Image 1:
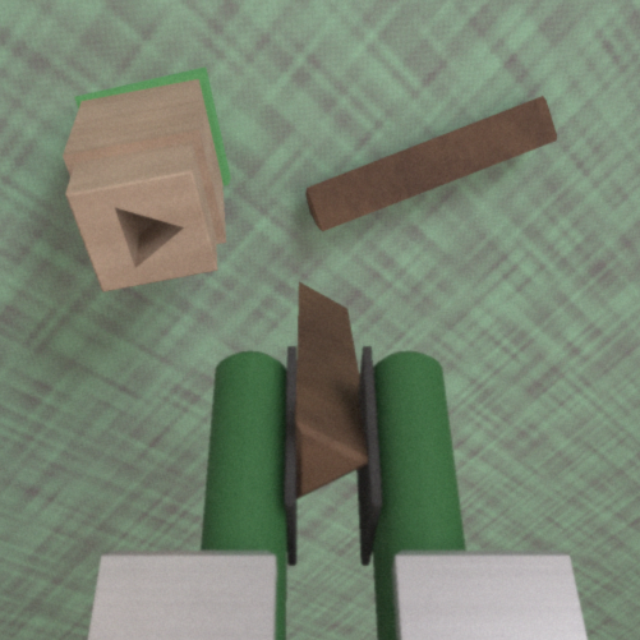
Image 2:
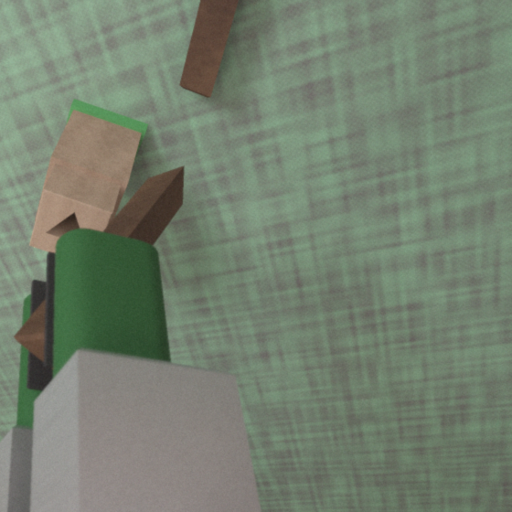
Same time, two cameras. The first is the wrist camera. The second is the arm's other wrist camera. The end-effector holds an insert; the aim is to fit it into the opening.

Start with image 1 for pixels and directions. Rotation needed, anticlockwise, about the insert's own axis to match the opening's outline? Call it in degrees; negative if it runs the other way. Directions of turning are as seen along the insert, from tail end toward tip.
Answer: 9
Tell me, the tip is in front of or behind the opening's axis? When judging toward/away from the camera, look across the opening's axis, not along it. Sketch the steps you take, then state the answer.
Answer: Image 1: tip at [315, 307], opening at [144, 235]
Image 2: tip at [172, 181], opening at [68, 230]
Let g be the gap along the axis, d the offset away from image 1's camera, and s the offset to the right in image 1
s ≈ 35.1 mm
In image 1 it looks 10.3 mm out along the axis: 0.47 g + 0.86 d - 0.2 s = 10.3
In image 2 it looks -23.6 mm out along the axis: 0.66 g + 0.08 d - 0.75 s = -23.6
Solving: g = 1.8 mm, d = 19.2 mm
Answer: behind
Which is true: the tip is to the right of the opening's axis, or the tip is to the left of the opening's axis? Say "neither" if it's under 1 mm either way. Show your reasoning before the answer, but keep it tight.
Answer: Tip at [315, 307], opening at [144, 235]
Gap along the axis ≈ 1.8 mm
Pushed straight in, it lands at [314, 303]
Its miss has a component of 163.2 px to the right
Scale that way ≈ 4.64 px/mm
Offset = 163.2 / 4.64 = 35.2 mm
Answer: right
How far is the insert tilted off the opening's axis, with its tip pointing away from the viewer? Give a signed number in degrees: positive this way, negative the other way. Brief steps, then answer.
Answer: Tip at [315, 307]
50 mm back along its center line: [319, 400]
If it were straight, that would be at [350, 466]
The difference has a component of 59.7 px toward the viewer
At about 4.35 px/mm, that's 59.7 / 4.35 = 13.7 mm
Its tail end leans asin(13.7 / 50) = 16° that way, so its tip points away from the viewer
Answer: 16
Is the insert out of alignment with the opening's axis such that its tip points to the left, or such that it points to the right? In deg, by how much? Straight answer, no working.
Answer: 6° right
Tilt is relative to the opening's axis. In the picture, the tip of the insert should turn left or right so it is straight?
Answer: left
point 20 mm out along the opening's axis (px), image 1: [139, 286]
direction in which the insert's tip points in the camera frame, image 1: [0.00, -0.39, 0.92]
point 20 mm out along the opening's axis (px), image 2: [53, 271]
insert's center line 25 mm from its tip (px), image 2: [135, 228]
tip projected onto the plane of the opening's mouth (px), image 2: [173, 178]
